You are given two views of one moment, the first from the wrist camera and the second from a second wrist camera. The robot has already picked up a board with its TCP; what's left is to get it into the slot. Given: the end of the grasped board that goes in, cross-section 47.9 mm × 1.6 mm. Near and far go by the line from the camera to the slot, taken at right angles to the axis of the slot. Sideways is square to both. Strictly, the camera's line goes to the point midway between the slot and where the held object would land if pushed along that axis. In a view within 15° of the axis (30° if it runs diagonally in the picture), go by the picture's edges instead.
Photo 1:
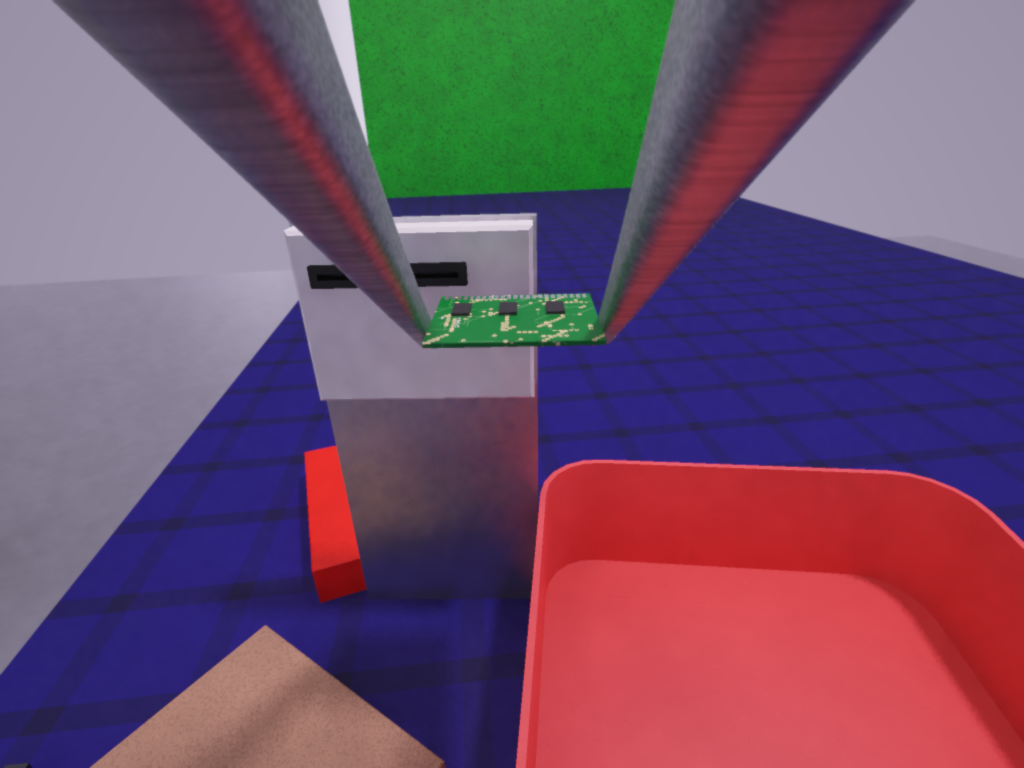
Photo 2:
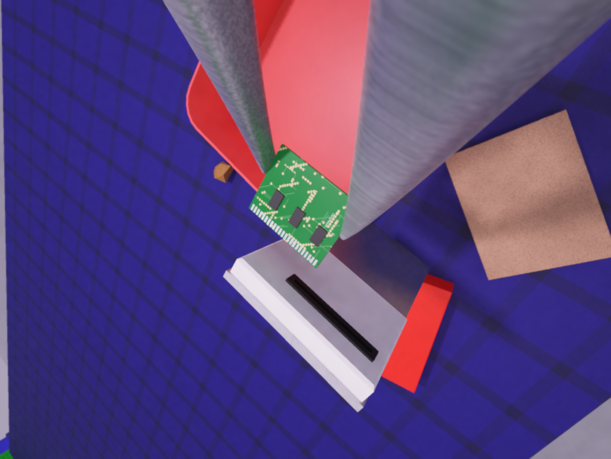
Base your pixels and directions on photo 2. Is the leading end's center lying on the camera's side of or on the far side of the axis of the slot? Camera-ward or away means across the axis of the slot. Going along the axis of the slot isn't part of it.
Far side

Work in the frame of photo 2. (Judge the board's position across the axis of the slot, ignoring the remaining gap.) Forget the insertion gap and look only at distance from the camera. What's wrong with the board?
Too far from the camera.

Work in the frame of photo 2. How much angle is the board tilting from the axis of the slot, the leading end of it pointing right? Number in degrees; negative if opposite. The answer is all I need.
0

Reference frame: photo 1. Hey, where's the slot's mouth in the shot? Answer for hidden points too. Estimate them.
[387, 276]

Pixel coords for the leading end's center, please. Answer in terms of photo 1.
[515, 297]

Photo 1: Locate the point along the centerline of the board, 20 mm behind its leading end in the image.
[514, 318]

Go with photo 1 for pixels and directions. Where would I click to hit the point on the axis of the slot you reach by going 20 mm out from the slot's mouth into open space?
[372, 294]

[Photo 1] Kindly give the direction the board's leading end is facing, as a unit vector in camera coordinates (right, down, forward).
[0.02, -0.46, 0.89]

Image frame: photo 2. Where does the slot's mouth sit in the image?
[331, 314]

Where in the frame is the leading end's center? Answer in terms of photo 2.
[281, 236]

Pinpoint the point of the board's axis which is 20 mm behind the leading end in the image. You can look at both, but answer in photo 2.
[300, 206]

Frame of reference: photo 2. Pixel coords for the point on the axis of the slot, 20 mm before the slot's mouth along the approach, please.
[354, 286]

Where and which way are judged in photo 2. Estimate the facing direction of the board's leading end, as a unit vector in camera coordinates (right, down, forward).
[-0.48, 0.75, 0.46]

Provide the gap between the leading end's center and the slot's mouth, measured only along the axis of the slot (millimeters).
10.6

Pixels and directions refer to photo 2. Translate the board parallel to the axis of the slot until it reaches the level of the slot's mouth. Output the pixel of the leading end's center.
[272, 251]

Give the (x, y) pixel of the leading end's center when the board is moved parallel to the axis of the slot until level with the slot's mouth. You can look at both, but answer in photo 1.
[515, 287]

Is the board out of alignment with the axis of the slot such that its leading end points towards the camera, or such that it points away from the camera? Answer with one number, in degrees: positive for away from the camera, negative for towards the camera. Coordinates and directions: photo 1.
0
